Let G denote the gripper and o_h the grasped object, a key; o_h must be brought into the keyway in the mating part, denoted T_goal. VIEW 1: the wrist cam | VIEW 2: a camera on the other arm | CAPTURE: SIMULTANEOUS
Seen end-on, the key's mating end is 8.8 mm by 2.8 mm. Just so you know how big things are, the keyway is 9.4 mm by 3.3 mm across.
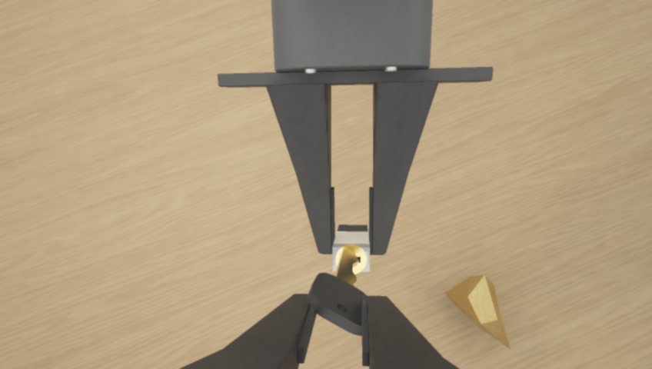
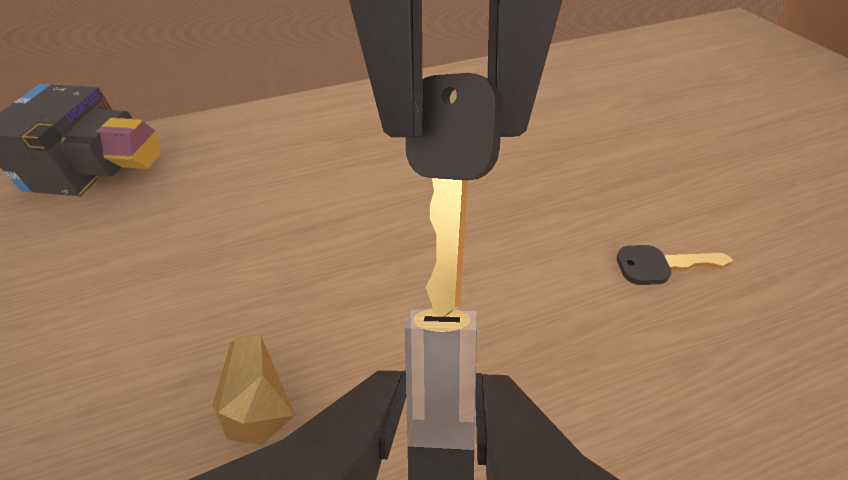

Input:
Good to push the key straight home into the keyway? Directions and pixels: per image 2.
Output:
Not yet. Swing the key's rear end 3.0 degrees left and 5.3 degrees closer to the camera, pivoting on its tip. Turn it 28.8 degrees counterclockwise, as seen from its rear end. Move the key 4 mm farther from the camera. Then push it straight in.
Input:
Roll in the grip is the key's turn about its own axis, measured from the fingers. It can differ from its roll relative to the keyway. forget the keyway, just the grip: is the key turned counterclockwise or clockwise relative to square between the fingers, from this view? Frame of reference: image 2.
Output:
clockwise
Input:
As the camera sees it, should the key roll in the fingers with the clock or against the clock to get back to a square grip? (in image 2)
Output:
against the clock
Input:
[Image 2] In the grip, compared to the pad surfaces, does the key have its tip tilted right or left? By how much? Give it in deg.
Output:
2.7 degrees left
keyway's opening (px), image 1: (351, 259)
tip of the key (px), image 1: (350, 253)
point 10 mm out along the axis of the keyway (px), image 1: (350, 265)
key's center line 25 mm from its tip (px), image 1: (346, 276)
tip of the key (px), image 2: (441, 314)
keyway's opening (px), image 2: (441, 319)
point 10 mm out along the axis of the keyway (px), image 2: (441, 283)
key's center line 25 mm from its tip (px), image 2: (446, 215)
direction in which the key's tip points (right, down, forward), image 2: [-0.05, 0.98, 0.17]
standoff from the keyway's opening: 3 mm
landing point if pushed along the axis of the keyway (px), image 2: (441, 325)
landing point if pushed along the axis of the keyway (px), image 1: (350, 251)
